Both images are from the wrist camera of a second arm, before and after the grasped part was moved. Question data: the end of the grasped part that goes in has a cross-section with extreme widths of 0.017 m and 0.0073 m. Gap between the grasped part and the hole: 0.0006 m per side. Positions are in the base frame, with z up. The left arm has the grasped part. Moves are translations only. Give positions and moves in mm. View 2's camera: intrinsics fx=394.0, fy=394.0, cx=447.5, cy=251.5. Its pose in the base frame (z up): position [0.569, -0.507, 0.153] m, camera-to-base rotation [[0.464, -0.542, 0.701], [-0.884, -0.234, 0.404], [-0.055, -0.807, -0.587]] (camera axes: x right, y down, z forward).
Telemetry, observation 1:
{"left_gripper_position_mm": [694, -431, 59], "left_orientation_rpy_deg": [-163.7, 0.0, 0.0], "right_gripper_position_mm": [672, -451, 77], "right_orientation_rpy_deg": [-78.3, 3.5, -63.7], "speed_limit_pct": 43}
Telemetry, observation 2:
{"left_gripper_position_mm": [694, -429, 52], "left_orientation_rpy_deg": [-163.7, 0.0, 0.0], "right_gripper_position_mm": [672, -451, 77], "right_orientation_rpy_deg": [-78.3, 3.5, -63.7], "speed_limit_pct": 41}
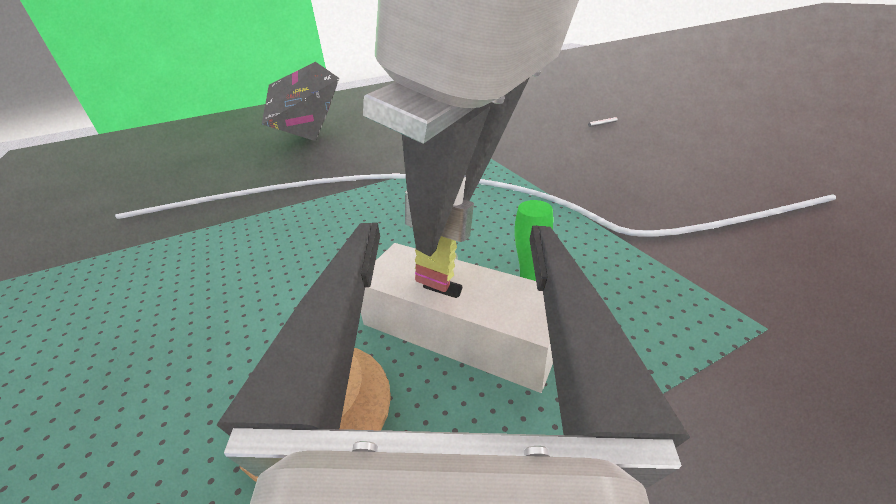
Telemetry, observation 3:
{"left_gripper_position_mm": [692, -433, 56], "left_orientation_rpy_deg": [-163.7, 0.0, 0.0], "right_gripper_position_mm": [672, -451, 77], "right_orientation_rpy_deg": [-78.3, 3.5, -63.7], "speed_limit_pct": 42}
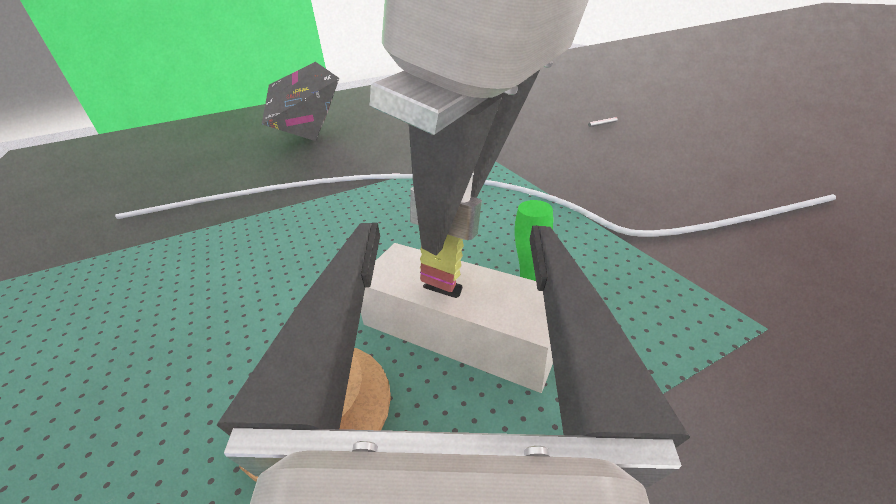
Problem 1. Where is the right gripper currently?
[672, -451, 77]
